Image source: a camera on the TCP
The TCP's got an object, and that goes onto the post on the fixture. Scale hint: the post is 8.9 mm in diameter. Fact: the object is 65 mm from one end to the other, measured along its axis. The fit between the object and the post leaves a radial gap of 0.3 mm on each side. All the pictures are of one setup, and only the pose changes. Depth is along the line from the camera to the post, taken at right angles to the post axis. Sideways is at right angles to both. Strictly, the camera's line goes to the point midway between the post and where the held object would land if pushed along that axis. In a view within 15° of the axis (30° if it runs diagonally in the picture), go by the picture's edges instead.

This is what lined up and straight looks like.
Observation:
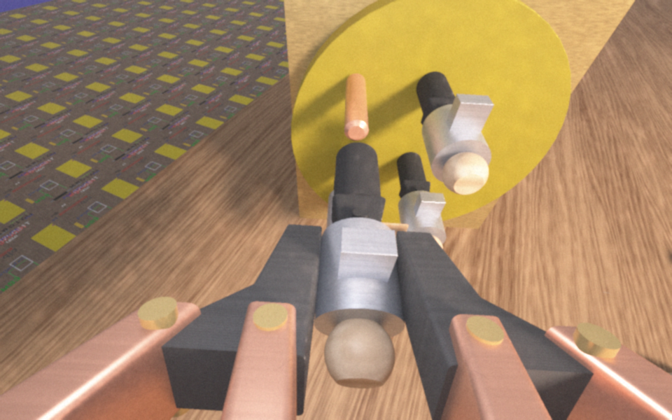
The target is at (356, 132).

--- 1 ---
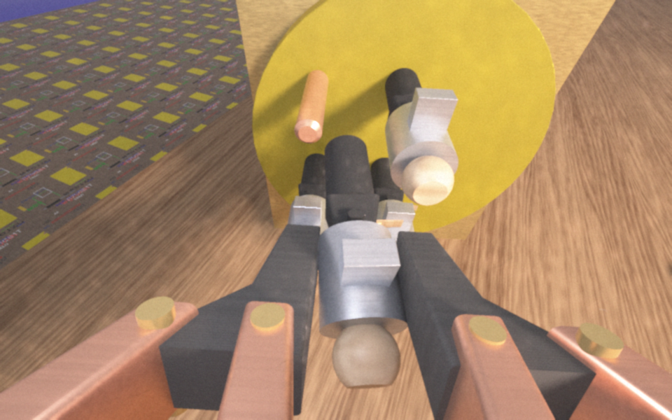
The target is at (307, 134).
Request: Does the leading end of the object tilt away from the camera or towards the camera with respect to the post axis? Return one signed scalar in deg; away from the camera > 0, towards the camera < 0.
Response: -6
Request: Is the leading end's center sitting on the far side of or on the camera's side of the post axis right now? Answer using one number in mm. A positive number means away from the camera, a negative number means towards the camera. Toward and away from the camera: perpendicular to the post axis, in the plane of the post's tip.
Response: 2.9
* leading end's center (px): (345, 151)
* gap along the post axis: 2.7 mm

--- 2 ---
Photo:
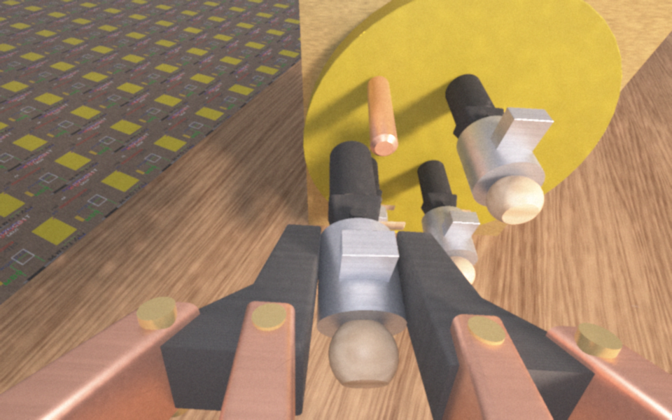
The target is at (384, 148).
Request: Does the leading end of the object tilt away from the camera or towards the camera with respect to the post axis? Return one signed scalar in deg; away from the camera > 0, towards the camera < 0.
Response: 1
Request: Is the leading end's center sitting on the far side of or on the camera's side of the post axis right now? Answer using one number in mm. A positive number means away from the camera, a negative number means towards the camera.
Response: 2.3
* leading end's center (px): (350, 157)
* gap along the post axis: 0.5 mm

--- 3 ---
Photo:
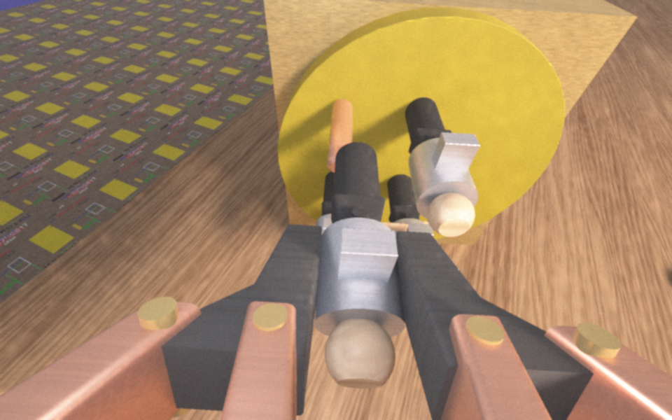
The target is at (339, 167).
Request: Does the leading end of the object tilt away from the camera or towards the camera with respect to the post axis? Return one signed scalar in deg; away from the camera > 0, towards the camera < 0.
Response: 0
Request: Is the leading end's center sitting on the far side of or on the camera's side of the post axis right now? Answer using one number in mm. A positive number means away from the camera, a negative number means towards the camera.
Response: -5.6
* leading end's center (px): (355, 158)
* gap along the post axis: 2.2 mm

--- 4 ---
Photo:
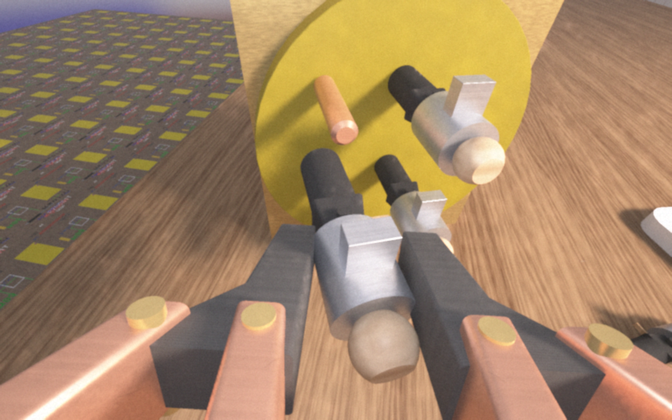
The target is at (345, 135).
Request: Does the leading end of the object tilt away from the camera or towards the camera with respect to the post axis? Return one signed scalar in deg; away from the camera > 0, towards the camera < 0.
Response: -1
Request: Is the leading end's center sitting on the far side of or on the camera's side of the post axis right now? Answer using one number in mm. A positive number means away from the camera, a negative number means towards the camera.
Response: 7.2
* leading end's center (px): (320, 165)
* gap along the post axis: 0.4 mm

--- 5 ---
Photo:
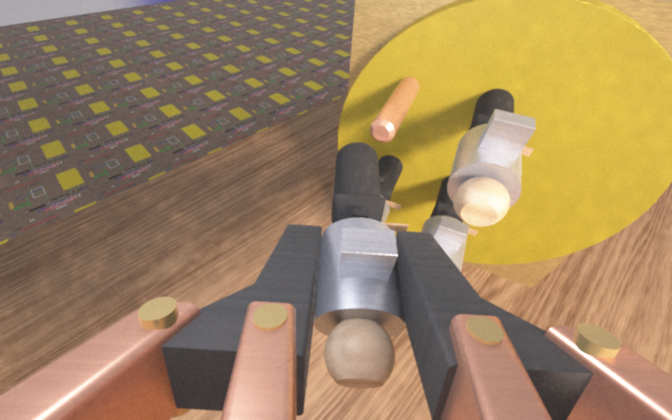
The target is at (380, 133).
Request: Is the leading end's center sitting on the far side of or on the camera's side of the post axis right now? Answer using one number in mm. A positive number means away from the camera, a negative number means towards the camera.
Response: 5.1
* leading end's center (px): (356, 159)
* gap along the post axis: 12.1 mm

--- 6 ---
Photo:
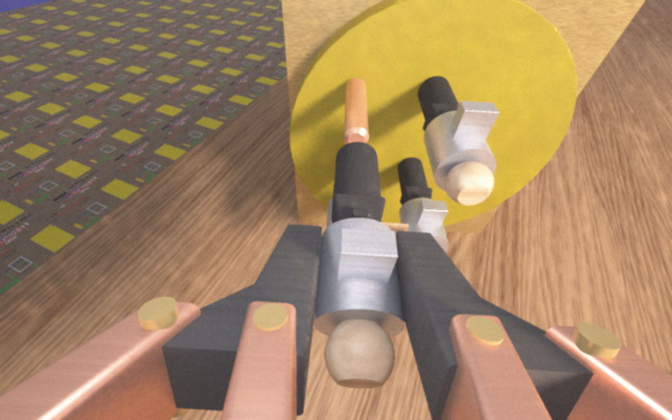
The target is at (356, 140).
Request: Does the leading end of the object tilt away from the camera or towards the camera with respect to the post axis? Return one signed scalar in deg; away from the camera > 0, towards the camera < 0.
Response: 0
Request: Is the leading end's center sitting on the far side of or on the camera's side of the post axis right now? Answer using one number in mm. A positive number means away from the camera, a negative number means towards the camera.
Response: 0.0
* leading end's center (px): (356, 158)
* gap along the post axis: 10.1 mm

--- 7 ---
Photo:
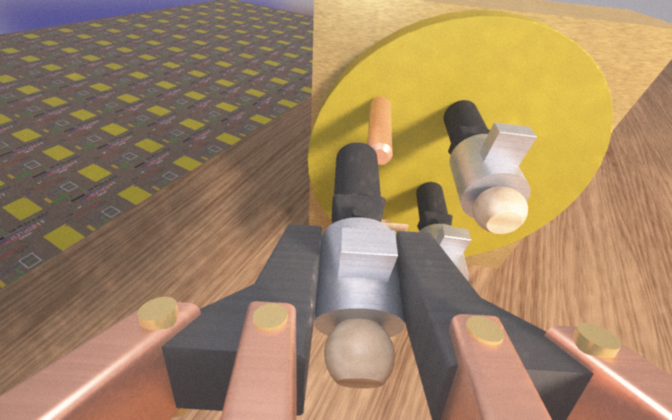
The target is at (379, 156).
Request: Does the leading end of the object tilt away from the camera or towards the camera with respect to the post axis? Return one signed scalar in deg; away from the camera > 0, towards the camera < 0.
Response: -5
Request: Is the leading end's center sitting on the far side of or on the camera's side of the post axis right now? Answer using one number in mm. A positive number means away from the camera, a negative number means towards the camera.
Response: -0.8
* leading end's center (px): (356, 159)
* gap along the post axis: 3.2 mm
